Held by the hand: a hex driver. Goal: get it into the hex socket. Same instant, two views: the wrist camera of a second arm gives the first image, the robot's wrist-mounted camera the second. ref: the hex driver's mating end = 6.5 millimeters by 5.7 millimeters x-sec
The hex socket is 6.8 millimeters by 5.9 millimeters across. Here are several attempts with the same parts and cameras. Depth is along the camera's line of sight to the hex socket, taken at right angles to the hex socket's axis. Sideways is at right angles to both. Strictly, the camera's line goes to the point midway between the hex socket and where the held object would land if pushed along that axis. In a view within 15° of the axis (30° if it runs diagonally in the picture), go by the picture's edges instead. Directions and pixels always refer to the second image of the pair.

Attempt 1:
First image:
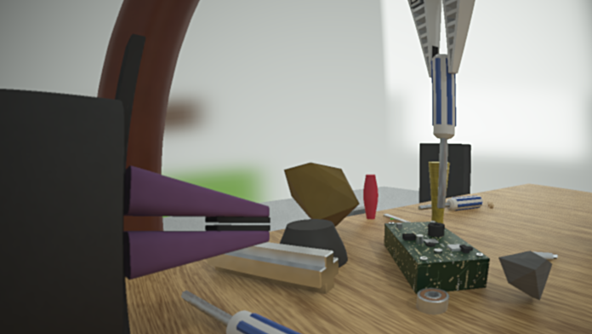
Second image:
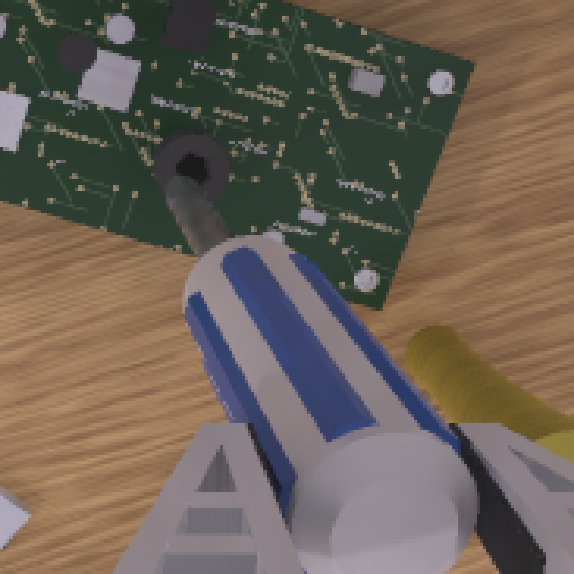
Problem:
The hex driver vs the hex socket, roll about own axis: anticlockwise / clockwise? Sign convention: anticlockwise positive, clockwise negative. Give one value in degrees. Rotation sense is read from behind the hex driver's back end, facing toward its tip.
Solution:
+1

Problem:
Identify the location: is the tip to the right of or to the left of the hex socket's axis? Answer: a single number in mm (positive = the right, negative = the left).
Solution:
-3.7

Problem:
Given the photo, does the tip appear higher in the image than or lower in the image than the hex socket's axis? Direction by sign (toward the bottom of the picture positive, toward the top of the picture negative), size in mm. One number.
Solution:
+1.2

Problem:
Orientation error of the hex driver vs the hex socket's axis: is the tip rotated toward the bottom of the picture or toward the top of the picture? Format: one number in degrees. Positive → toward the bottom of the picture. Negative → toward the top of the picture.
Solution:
-4

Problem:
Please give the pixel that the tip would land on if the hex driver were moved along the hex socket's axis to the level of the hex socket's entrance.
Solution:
[172, 177]

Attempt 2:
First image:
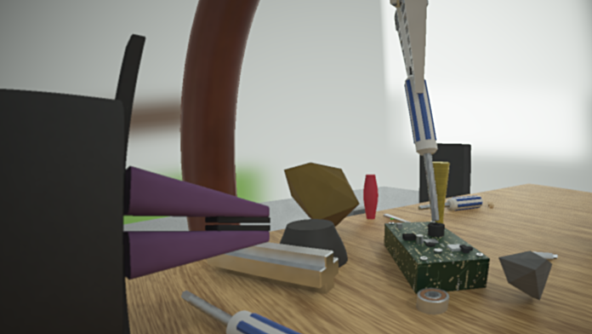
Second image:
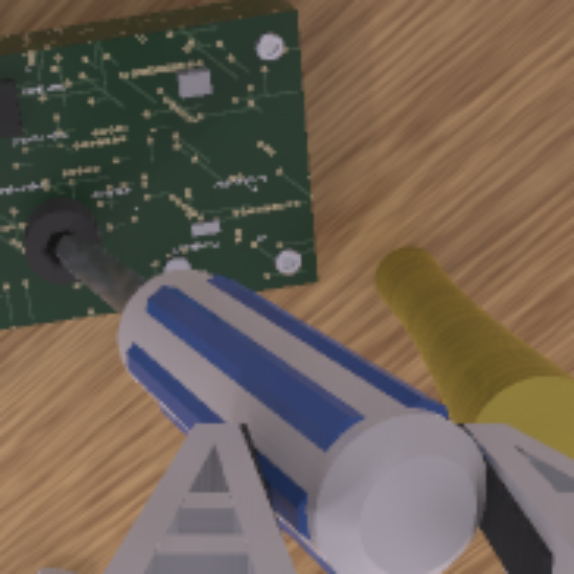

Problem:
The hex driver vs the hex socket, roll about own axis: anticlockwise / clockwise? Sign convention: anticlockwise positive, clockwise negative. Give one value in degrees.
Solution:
-9

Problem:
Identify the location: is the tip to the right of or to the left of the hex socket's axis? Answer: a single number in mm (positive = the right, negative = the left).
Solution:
+1.6

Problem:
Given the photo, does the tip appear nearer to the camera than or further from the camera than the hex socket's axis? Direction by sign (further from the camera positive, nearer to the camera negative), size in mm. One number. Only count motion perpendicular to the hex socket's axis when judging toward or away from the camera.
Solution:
-0.5

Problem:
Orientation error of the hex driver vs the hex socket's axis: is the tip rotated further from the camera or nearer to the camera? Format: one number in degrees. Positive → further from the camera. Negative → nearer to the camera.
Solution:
+5

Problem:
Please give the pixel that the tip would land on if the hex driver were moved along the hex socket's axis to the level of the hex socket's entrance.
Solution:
[71, 244]

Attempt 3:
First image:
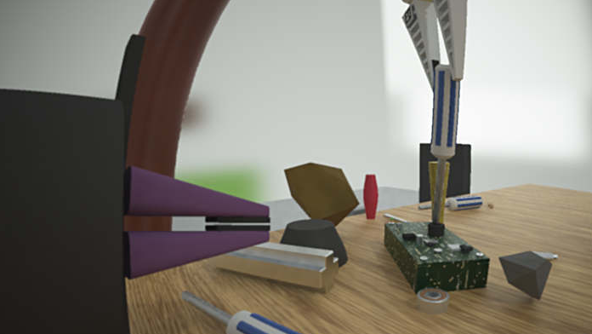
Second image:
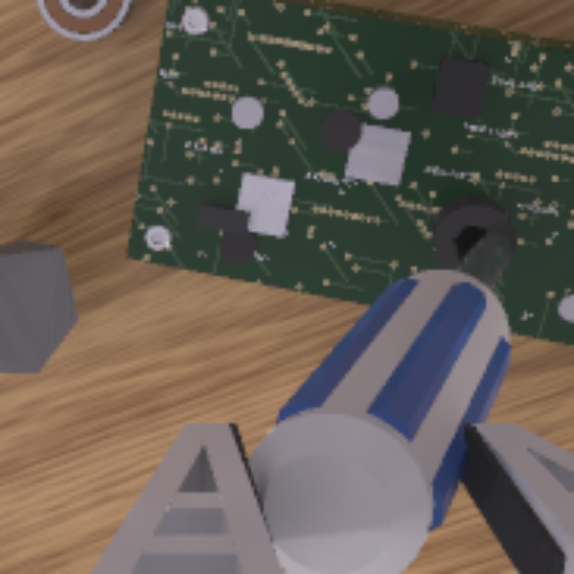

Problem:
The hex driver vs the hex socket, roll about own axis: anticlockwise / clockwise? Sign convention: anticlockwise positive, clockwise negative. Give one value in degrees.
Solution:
+2

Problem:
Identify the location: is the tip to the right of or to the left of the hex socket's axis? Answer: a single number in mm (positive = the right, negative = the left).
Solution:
+3.3

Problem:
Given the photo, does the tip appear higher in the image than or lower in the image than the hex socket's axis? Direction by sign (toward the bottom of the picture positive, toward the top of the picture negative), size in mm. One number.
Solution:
+0.6

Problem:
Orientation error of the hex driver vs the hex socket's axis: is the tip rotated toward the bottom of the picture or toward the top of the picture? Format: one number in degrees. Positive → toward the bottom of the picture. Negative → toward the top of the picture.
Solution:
+2

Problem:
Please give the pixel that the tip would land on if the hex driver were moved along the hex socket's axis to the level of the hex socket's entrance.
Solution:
[493, 248]

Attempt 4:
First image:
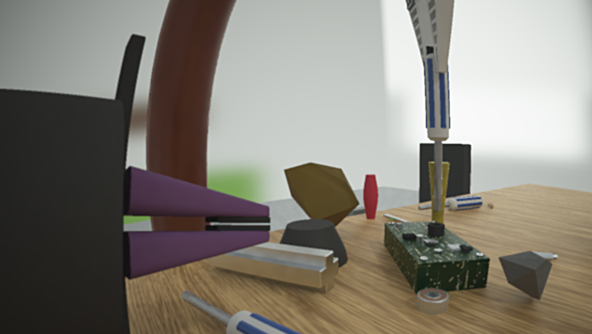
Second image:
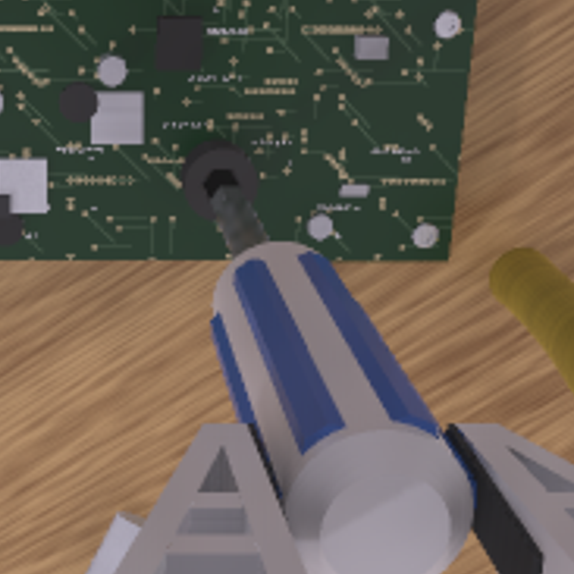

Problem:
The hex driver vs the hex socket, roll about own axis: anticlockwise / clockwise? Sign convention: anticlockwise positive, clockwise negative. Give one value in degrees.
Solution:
0

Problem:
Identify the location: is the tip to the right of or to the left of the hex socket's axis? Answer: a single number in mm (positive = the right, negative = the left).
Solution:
0.0

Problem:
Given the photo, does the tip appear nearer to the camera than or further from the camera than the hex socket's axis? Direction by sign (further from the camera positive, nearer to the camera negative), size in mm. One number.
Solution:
0.0

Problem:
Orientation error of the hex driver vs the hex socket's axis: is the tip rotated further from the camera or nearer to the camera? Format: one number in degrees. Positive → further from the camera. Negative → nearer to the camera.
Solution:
0

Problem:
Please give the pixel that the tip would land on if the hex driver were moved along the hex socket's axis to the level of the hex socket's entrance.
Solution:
[221, 185]

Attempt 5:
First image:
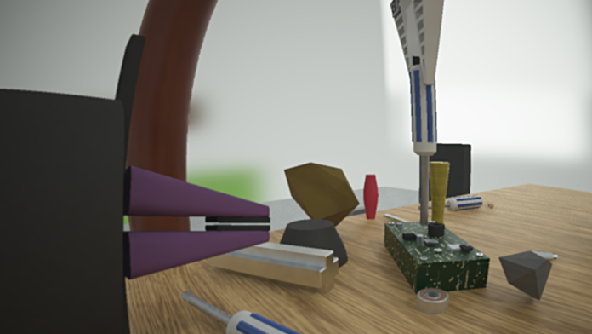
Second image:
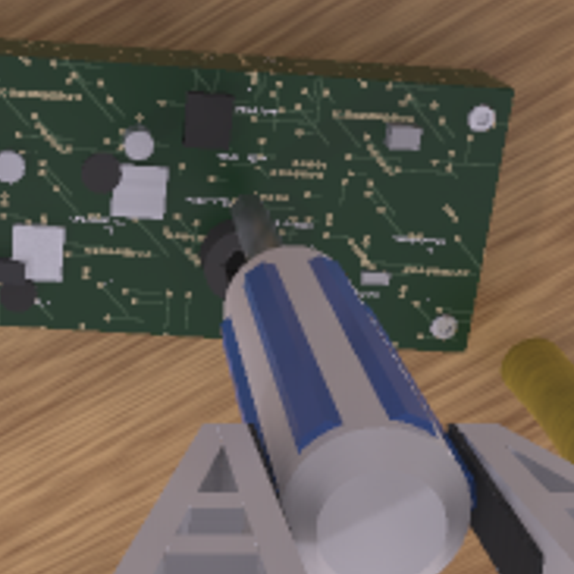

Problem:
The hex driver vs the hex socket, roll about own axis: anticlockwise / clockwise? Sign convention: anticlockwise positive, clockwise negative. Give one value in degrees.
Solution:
+4

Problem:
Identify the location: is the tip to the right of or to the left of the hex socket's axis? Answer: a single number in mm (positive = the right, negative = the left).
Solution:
+5.2

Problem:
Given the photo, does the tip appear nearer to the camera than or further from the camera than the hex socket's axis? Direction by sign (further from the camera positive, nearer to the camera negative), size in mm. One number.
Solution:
-9.8

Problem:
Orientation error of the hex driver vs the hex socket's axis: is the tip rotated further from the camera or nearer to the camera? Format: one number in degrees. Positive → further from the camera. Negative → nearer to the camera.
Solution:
+2

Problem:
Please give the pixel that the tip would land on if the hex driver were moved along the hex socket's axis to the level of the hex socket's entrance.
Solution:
[247, 208]

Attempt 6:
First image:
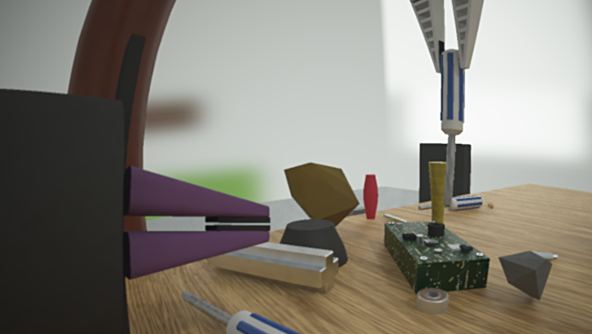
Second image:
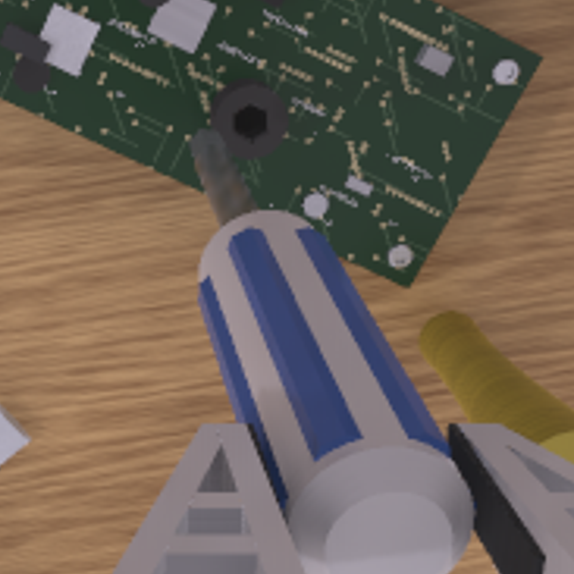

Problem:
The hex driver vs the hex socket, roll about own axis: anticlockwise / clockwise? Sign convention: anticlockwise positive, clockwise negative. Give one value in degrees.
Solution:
+17

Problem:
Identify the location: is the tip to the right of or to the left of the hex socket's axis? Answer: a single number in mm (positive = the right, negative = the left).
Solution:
-10.3

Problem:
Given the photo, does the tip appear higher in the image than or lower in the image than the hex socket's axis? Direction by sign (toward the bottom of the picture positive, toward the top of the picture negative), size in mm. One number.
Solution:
+0.8

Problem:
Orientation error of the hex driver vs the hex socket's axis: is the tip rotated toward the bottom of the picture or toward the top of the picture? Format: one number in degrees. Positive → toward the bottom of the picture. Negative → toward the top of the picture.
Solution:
-6

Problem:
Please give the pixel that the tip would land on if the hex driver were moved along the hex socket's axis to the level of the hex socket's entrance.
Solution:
[196, 126]
